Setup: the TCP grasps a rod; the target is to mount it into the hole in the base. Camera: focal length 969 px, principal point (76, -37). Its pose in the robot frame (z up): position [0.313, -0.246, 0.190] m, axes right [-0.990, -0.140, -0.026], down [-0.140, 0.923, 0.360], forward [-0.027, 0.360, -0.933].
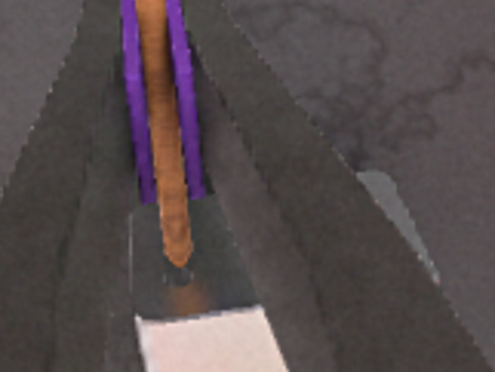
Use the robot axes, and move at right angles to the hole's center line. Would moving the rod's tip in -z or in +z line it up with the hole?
+z
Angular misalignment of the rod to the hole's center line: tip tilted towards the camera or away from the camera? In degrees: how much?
0°
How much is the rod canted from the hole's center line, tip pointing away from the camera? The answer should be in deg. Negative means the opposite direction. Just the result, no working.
0
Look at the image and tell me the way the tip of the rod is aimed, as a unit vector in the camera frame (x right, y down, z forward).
[0.13, 0.93, 0.35]
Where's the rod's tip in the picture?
(179, 263)
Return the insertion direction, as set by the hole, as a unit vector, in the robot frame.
[-0.33, 0.94, 0.00]
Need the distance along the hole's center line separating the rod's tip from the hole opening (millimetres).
1.1
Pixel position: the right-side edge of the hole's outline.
(193, 274)
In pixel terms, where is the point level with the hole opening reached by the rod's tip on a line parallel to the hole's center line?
(180, 268)
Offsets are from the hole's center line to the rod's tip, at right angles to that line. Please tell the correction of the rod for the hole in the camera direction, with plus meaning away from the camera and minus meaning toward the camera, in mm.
-2.6 mm
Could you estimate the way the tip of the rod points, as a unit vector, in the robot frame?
[-0.27, 0.96, 0.00]
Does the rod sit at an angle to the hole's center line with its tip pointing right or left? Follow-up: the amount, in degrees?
4° left
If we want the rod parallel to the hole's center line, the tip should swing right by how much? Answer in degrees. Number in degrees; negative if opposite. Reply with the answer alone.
4
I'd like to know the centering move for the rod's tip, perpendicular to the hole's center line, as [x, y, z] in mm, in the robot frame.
[0.7, 0.2, 2.7]
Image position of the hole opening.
(178, 277)
